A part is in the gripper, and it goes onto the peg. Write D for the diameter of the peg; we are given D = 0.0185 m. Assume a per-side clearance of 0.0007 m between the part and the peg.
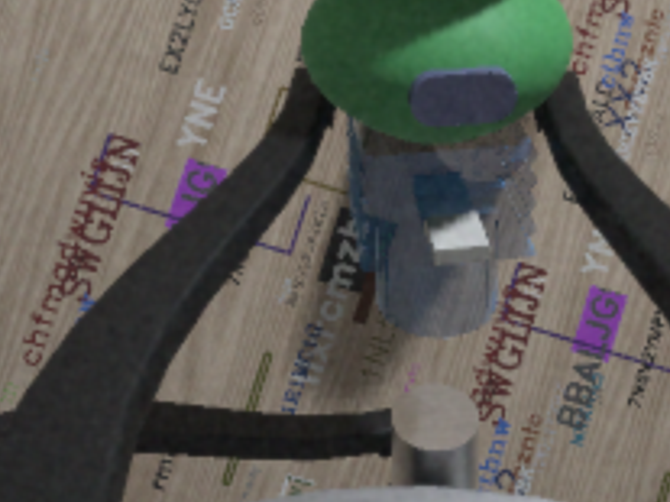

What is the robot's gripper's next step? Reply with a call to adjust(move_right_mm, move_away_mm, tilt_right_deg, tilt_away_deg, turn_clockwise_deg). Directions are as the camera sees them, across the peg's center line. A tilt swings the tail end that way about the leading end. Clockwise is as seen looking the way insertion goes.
adjust(-0.1, 0.4, 1, -1, 0)
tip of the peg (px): (435, 415)
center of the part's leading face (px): (436, 299)
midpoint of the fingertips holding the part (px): (434, 78)
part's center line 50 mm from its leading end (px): (435, 68)
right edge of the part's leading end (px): (496, 300)
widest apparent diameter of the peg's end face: 89 px
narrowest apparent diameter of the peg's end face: 67 px
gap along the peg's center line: 29.3 mm
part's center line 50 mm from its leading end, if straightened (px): (438, 69)
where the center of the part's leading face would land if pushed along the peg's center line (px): (435, 417)
